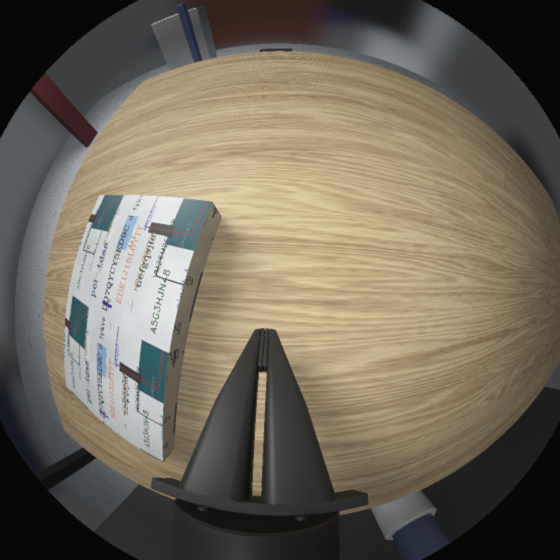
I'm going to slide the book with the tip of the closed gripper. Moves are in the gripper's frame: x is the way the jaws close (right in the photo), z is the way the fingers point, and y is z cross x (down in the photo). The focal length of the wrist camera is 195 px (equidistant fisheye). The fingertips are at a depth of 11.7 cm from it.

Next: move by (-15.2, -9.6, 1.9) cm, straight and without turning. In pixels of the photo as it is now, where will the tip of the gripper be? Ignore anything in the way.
(67, 206)

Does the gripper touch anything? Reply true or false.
false
